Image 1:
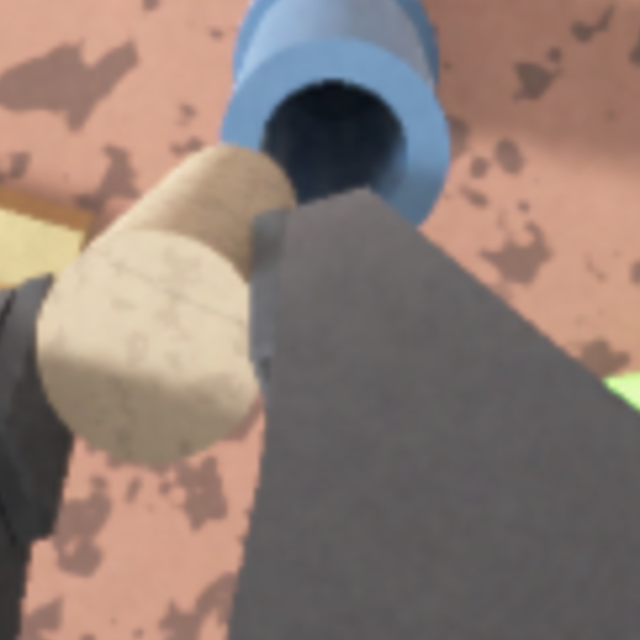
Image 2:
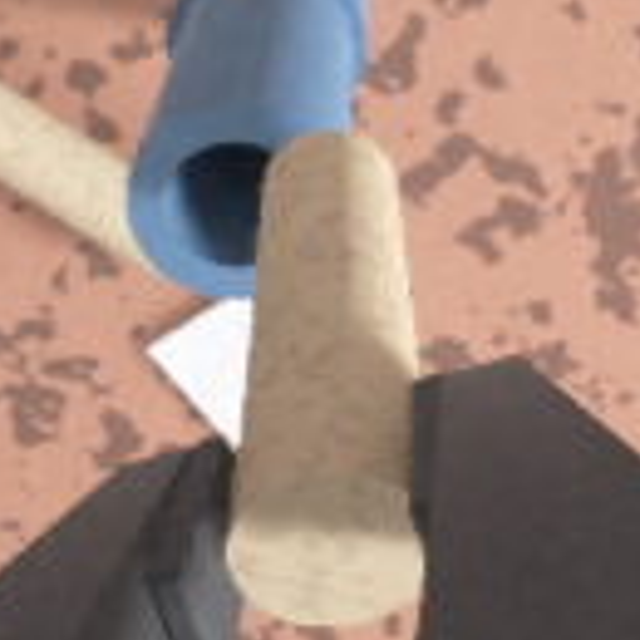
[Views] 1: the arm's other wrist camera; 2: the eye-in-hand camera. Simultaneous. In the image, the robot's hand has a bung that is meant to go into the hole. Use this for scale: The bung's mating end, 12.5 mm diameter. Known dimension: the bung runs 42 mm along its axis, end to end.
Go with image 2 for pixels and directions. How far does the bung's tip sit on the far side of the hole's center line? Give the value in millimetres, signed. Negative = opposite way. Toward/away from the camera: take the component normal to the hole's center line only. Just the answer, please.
-5.6
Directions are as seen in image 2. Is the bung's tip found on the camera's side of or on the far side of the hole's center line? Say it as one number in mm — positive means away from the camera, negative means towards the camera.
-5.6
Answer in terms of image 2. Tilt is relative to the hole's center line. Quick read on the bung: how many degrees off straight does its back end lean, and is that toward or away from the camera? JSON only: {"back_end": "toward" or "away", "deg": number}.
{"back_end": "away", "deg": 6}
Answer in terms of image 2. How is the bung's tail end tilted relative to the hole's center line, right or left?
right
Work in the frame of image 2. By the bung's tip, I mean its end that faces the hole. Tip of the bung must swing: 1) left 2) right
2
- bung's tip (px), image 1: [228, 212]
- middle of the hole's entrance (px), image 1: [333, 152]
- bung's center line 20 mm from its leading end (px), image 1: [199, 262]
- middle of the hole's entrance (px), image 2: [236, 205]
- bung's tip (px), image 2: [330, 185]
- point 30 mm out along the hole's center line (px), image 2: [199, 395]
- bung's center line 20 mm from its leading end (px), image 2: [331, 326]
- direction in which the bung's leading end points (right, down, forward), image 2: [-0.08, -0.47, 0.88]
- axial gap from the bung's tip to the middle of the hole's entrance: 4.7 mm
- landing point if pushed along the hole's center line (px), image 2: [331, 163]
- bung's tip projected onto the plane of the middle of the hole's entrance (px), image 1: [233, 196]
